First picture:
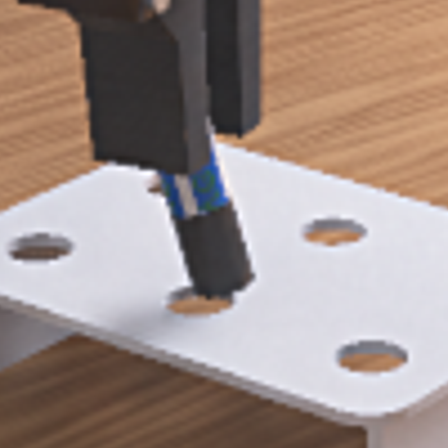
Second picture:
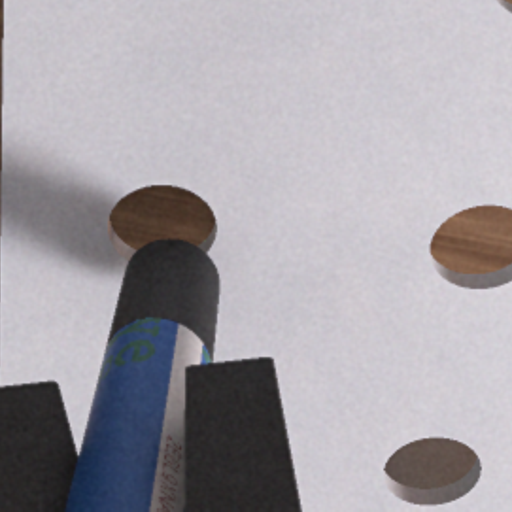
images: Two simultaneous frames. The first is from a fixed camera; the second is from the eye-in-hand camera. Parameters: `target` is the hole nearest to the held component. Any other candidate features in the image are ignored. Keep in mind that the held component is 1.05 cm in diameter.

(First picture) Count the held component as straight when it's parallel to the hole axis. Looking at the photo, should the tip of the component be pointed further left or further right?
It should be pointed further left.
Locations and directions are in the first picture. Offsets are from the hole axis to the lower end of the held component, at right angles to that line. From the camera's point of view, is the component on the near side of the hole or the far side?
The near side.
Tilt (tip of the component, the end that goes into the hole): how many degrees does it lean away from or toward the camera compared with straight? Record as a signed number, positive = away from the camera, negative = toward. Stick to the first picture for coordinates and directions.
-4.3°
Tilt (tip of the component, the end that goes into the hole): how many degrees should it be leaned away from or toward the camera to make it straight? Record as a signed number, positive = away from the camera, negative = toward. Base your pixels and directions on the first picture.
4.3°
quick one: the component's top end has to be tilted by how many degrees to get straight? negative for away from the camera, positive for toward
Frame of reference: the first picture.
+4.3°
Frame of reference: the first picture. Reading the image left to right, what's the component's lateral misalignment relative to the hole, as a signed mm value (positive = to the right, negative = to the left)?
+4 mm
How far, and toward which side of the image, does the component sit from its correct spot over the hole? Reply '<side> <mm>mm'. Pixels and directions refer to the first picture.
right 4mm
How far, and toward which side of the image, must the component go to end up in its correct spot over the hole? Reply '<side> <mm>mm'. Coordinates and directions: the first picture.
left 4mm
